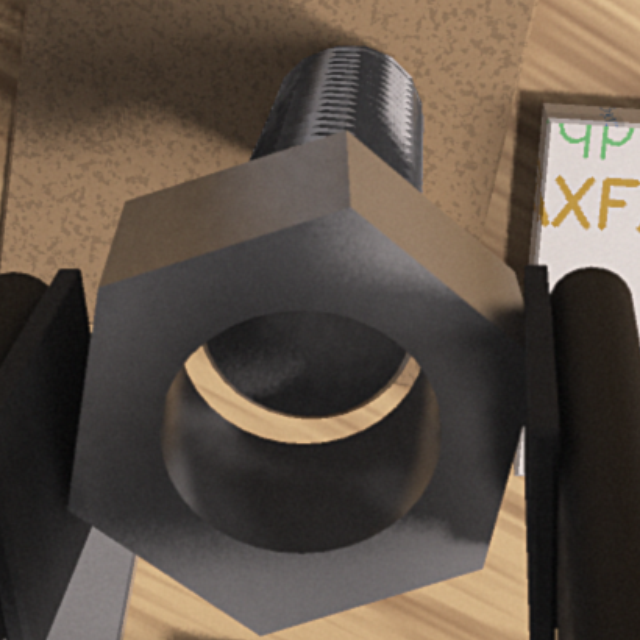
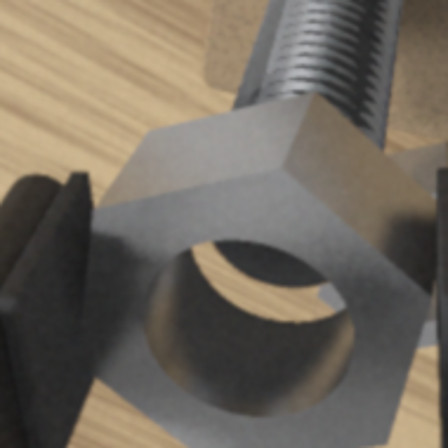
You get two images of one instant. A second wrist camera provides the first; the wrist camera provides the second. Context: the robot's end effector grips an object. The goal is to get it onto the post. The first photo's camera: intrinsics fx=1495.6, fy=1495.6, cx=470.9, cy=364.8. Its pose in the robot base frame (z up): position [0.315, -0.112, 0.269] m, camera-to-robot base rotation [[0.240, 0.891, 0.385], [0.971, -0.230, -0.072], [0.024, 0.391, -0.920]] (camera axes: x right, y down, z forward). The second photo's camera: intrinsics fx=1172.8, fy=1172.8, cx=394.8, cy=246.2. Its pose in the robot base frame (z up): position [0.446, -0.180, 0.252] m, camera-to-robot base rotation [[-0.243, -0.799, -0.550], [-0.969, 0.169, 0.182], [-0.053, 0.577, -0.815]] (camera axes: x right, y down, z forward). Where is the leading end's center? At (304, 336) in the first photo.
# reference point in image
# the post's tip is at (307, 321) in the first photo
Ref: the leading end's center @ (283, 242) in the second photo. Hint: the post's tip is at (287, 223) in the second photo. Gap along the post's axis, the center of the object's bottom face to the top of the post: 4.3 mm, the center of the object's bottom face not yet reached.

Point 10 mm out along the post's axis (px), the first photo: (299, 358)
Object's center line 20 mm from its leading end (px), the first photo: (302, 434)
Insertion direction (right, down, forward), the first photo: [-0.02, -0.39, 0.92]
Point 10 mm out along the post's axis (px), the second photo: (277, 267)
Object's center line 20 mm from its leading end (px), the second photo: (248, 330)
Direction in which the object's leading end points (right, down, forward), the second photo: [0.12, -0.51, 0.85]
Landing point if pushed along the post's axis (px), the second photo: (287, 223)
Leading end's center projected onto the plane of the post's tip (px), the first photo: (307, 320)
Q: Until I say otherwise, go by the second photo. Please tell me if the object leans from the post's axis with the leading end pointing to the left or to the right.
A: Right
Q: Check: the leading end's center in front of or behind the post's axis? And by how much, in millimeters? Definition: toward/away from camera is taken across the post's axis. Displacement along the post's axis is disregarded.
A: 0.0 mm
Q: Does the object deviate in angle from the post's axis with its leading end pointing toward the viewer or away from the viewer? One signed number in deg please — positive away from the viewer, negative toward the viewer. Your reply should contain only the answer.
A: 3
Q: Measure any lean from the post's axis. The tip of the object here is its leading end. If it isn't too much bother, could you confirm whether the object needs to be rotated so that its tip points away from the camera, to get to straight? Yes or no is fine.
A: No
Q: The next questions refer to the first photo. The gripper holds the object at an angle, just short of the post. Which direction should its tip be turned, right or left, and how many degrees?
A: Right, 5 degrees
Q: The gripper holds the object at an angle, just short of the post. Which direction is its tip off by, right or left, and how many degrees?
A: Left, 5 degrees
